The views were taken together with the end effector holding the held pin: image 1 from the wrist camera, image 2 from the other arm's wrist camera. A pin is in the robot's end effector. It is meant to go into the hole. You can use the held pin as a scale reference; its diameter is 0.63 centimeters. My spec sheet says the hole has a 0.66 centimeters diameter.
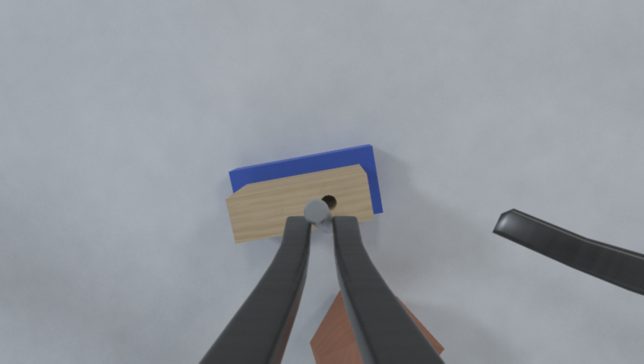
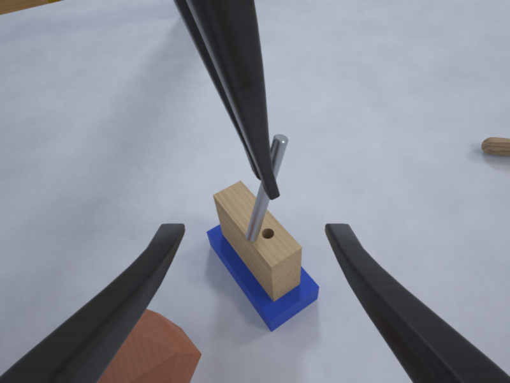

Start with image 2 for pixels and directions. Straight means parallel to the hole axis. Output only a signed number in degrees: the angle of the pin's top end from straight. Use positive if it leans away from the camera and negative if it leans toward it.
8.6

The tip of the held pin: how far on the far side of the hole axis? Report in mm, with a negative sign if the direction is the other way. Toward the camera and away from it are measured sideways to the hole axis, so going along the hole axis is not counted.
-2.7

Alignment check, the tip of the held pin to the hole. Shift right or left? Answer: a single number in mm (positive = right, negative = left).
8.7

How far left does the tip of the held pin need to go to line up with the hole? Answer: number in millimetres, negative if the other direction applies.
-8.7

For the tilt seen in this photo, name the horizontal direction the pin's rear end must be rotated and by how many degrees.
Left, 16.8°

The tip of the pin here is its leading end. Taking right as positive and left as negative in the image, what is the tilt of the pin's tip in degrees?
-16.8°
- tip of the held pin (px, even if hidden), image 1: (327, 225)
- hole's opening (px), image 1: (328, 203)
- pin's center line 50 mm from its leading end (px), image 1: (319, 215)
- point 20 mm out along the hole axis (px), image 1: (328, 214)
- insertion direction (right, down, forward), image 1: [0.02, -0.15, 0.99]
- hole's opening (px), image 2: (267, 233)
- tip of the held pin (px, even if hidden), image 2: (251, 237)
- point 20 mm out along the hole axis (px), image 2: (266, 209)
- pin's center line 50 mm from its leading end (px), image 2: (275, 157)
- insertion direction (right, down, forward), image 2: [0.07, 0.66, 0.75]
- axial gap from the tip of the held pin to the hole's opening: 1.6 mm
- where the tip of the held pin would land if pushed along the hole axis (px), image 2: (251, 239)
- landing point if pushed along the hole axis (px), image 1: (327, 224)
